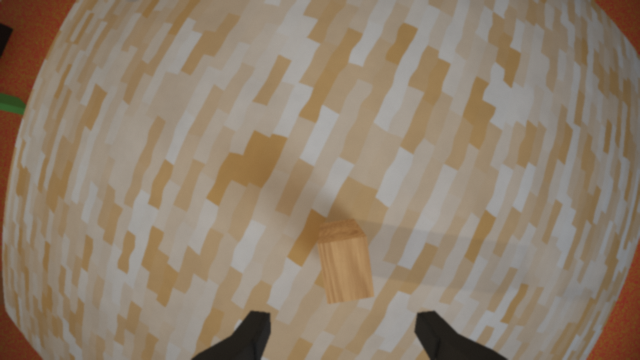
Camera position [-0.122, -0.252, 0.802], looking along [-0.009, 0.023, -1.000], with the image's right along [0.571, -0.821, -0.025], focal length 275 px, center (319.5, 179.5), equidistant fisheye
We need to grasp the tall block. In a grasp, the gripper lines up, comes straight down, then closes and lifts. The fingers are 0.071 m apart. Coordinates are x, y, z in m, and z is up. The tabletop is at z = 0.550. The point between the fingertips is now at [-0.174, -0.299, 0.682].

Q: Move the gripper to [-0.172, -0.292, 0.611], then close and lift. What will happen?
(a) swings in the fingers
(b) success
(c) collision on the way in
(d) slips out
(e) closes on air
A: b

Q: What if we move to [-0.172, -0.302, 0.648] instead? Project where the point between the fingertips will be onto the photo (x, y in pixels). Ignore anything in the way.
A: [347, 299]

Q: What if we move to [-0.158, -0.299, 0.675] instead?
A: [362, 295]
